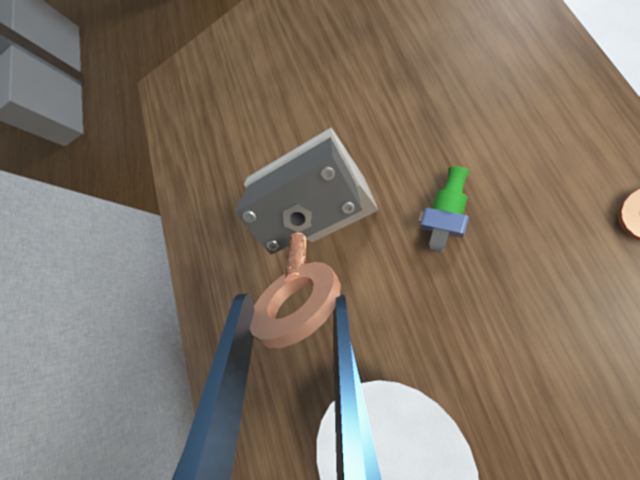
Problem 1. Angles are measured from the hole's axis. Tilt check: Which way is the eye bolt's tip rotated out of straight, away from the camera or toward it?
The tip is rotated 7° away from the camera.

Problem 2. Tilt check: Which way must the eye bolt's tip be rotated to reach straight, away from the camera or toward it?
The tip must be rotated 7° toward the camera.

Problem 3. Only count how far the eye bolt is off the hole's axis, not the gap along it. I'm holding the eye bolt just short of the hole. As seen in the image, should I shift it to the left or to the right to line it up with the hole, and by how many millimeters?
To the left, 1.5 mm

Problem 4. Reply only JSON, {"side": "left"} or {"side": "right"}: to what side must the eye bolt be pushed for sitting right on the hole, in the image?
{"side": "left"}

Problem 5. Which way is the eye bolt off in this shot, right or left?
It's off to the right.

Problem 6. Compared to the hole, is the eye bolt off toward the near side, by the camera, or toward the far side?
Toward the far side, 2.0 mm.
